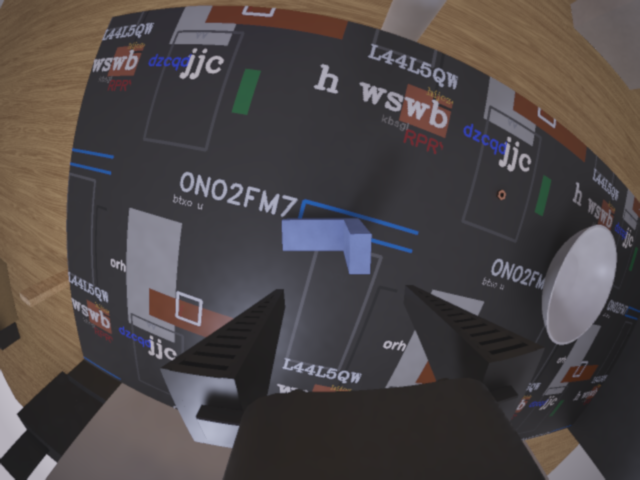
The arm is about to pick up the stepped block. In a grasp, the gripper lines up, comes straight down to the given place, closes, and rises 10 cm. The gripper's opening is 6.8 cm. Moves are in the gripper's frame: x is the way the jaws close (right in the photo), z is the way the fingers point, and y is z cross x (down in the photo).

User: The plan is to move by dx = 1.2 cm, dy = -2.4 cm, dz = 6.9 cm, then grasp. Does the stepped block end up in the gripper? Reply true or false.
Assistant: true
